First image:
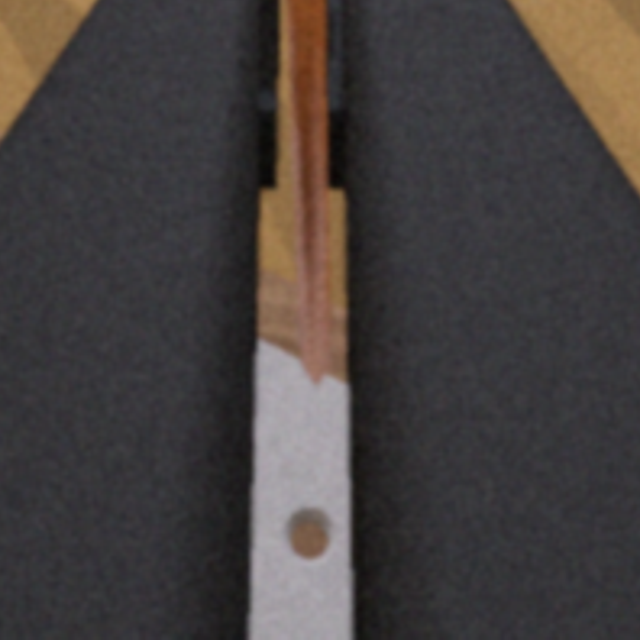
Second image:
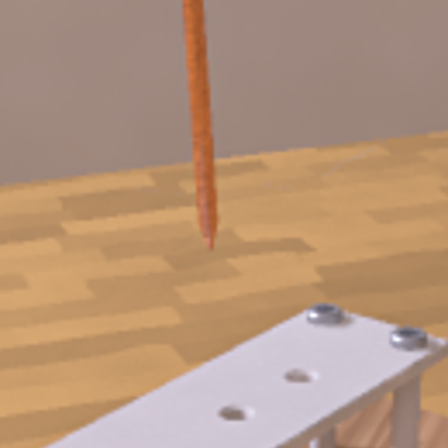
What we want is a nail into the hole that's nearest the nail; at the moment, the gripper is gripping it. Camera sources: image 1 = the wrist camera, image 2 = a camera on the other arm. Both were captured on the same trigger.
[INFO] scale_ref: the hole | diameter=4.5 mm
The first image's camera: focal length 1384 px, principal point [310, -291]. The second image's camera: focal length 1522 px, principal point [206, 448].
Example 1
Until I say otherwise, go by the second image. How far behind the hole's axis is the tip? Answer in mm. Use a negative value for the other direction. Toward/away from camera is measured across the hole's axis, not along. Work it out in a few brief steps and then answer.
The second image: tip at [210, 251], hole at [236, 412]
The first image: tip at [316, 384], hole at [309, 535]
Let g be the gap along the axis, d the offset away from the second image's camera, and s the offset to the right in the second image
s ≈ -3.5 mm
In the second image it looks 25.0 mm out along the axis: 0.89 g + 0.45 d = 25.0
In the first image it looks 0.5 mm across the axis (right is positive): 0.98 d + 0.21 s = 0.5
Solving: g = 27.5 mm, d = 1.3 mm
Answer: 1.3

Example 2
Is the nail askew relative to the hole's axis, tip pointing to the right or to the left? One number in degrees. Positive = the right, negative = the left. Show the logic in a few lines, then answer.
Tip at [210, 251]
30 mm back along its center line: [196, 56]
If it were straight, that would be at [205, 55]
The difference has a component of 8.6 px to the left
At about 6.92 px/mm, that's 8.6 / 6.92 = 1.2 mm
Its back end leans asin(1.2 / 30) = 2° that way, so its tip points to the right
Answer: 2

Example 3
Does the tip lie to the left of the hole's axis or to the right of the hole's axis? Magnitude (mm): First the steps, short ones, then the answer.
Tip at [210, 251], hole at [236, 412]
Gap along the axis ≈ 27.3 mm
Pushed straight in, it lands at [214, 409]
Its miss has a component of 21.7 px to the left
Scale that way ≈ 6.18 px/mm
Offset = 21.7 / 6.18 = 3.5 mm
Answer: Left, 3.5 mm

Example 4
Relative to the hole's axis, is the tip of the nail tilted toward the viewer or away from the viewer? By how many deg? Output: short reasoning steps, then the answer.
Tip at [210, 251]
30 mm back along its center line: [196, 56]
If it were straight, that would be at [205, 55]
The difference has a component of 0.8 px toward the viewer
At about 1.65 px/mm, that's 0.8 / 1.65 = 0.5 mm
Its back end leans asin(0.5 / 30) = 1° that way, so its tip points away from the viewer
Answer: Away, 1 degree
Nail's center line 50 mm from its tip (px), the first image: [307, 58]
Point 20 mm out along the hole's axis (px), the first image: [310, 455]
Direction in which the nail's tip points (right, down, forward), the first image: [0.02, 0.80, 0.60]
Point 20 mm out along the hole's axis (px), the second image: [234, 297]
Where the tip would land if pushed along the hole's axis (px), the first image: [314, 499]
